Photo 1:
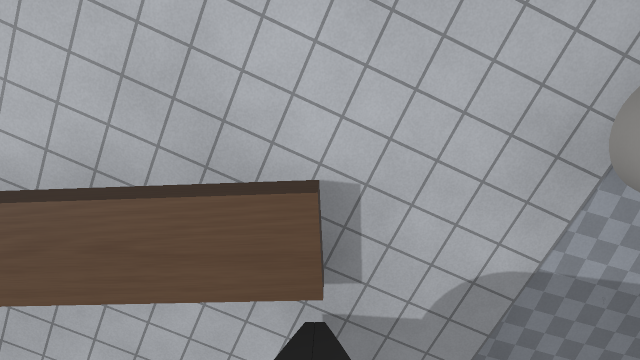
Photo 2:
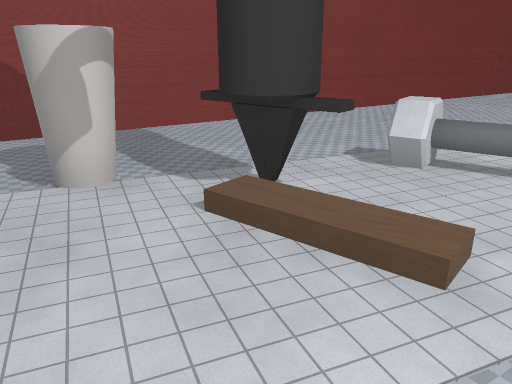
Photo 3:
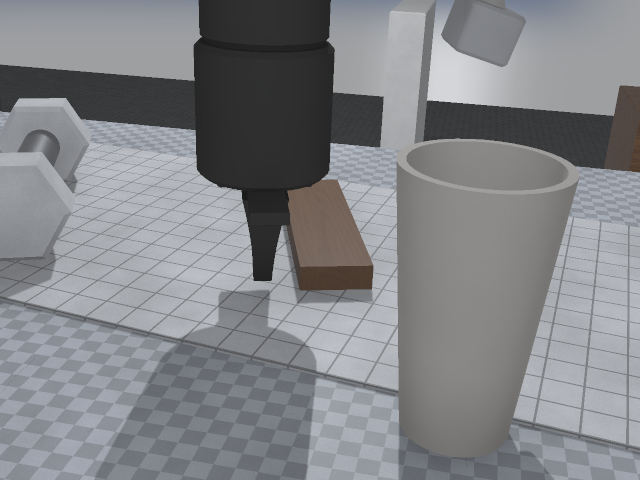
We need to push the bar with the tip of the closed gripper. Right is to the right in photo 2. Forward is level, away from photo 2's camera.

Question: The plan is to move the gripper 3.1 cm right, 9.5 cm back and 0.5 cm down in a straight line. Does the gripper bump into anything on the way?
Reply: Yes
